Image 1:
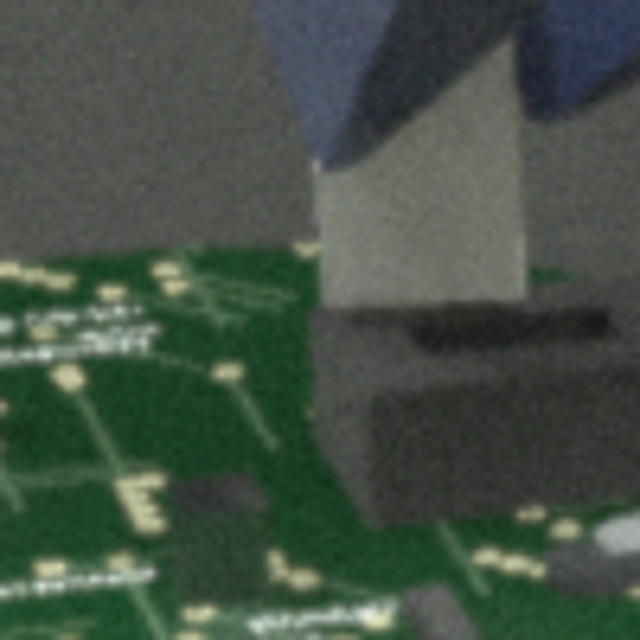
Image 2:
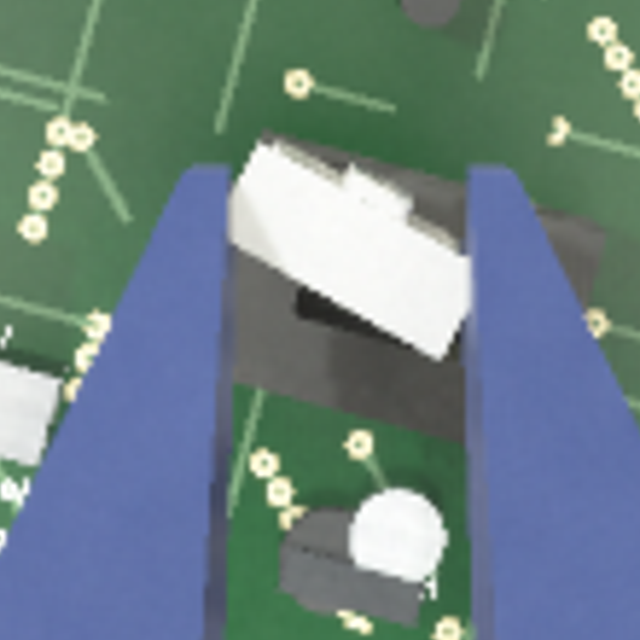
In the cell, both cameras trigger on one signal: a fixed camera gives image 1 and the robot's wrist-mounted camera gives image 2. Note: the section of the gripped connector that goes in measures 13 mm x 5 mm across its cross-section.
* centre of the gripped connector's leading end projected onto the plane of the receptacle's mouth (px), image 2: (347, 220)
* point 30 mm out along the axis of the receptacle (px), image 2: (421, 385)
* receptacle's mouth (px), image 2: (402, 302)
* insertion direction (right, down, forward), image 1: [-0.02, 0.85, 0.52]
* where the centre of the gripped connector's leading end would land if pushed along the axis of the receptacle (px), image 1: (425, 315)
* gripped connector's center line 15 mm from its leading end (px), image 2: (349, 242)
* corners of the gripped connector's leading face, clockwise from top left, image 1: (324, 283), (525, 276), (526, 303), (323, 310)
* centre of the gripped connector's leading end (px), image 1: (425, 293)
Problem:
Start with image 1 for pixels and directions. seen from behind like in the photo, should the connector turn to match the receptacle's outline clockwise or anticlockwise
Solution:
anticlockwise
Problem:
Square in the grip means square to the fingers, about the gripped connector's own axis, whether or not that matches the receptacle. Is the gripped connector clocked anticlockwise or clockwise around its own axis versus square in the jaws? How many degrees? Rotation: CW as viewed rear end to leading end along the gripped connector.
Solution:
clockwise, 29°
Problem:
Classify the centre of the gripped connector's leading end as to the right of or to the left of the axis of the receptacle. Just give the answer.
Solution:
left
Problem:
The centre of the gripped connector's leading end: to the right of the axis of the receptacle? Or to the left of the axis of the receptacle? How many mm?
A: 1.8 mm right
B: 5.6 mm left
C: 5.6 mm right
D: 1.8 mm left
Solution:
B
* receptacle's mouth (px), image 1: (513, 331)
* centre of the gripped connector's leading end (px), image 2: (348, 222)
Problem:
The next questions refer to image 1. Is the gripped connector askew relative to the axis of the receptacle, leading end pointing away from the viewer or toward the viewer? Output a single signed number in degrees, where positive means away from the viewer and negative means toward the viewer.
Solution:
-1
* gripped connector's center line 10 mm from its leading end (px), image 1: (417, 144)
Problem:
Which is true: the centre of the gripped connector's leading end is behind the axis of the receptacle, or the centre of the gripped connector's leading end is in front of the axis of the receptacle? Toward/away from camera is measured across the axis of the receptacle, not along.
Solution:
behind
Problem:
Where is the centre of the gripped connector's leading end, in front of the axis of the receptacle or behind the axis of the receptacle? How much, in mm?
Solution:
behind, 2.8 mm
